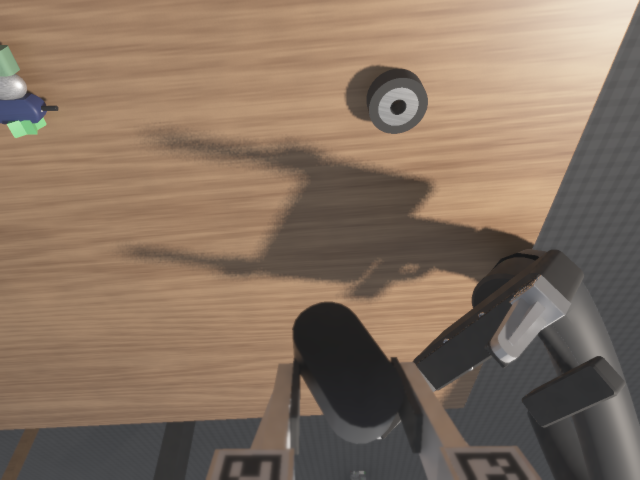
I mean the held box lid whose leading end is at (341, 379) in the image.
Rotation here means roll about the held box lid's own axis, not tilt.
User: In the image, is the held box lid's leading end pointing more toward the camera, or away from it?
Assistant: away
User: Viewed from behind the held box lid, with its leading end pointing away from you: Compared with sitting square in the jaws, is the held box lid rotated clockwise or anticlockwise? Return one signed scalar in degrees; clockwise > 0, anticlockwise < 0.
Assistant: -30
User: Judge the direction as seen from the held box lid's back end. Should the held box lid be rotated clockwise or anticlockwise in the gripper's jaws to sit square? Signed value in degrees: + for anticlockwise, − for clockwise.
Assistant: -30
